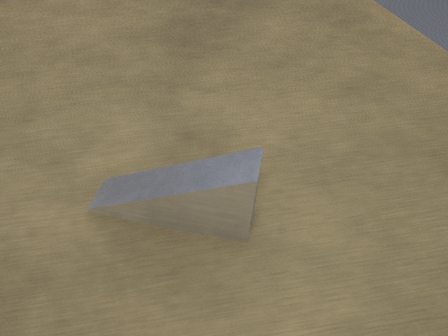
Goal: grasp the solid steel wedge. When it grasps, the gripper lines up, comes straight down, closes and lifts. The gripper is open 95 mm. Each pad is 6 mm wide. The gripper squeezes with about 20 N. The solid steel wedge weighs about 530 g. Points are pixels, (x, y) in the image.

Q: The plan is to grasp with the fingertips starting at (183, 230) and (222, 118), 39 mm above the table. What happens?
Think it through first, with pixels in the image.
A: Way in: clear.
Between the pads: nothing. They close 5 mm short of it.
Answer: The fingers miss it, and close on air.
